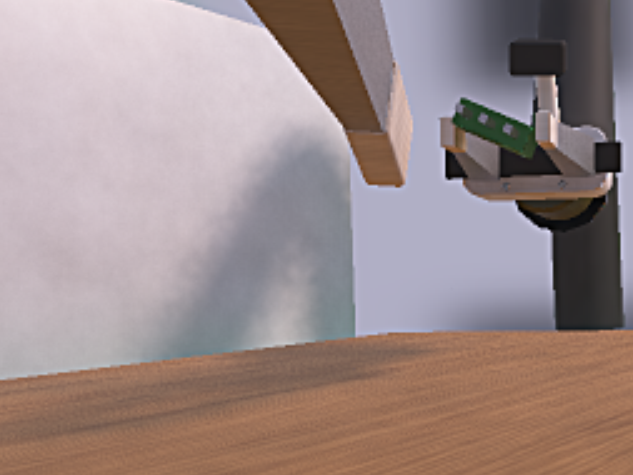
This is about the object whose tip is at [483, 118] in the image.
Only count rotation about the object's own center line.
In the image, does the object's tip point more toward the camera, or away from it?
Toward

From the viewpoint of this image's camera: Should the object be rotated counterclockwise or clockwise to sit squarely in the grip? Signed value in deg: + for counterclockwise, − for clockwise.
25
